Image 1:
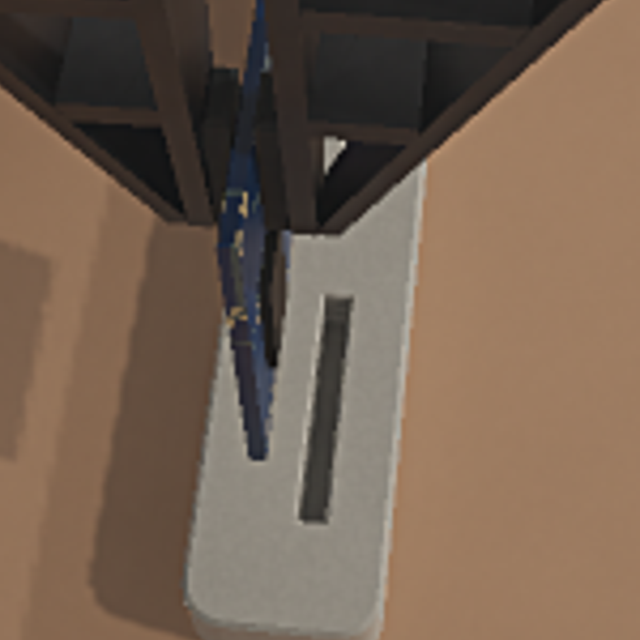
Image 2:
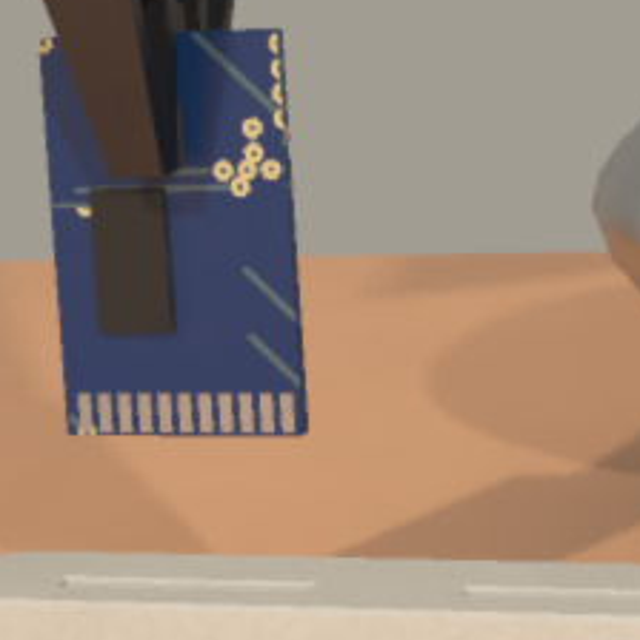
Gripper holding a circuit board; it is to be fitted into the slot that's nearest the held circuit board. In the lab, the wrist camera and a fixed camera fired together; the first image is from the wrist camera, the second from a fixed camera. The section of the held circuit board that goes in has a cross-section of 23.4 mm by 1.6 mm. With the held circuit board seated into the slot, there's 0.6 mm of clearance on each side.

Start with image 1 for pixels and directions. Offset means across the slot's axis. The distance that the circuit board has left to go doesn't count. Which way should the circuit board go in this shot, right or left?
It should go right.
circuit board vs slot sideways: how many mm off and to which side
4.5 mm, left
